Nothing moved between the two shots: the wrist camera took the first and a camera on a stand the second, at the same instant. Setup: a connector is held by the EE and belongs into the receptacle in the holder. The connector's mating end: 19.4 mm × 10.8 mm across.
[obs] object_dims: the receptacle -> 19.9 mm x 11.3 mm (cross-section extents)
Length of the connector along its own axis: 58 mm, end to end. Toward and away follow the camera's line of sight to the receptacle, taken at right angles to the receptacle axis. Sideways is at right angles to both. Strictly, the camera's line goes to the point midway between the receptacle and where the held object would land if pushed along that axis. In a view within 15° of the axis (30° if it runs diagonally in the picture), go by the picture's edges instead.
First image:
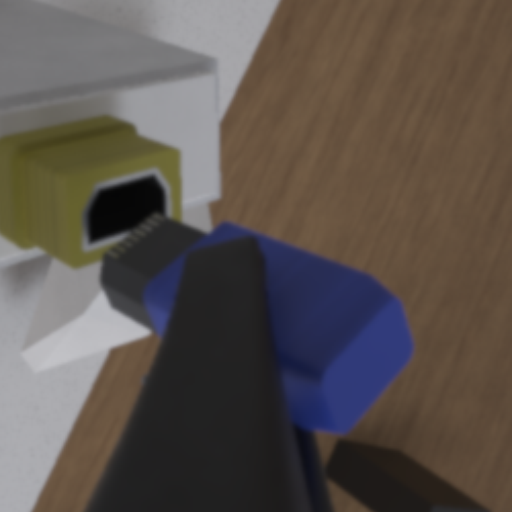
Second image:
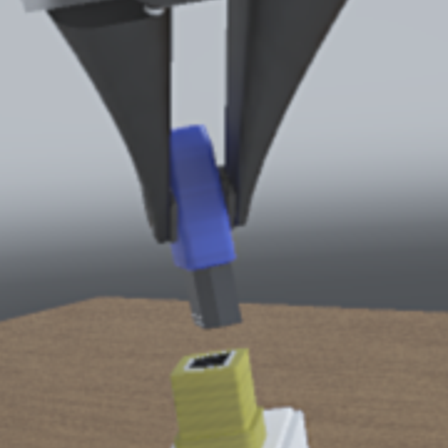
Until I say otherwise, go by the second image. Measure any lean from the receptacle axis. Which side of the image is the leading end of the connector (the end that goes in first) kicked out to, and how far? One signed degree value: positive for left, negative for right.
-2.2°
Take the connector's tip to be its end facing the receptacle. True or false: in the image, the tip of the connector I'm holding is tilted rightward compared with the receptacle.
True
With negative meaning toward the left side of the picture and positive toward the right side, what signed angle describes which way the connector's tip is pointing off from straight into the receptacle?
+2.2°
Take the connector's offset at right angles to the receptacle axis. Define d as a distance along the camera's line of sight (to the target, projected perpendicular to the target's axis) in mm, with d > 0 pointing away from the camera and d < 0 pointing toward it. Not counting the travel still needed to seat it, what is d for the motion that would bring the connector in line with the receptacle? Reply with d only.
6.5
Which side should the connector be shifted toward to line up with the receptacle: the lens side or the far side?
the far side
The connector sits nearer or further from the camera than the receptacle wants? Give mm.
Nearer, 6.5 mm.
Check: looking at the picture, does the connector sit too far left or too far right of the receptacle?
Too far right
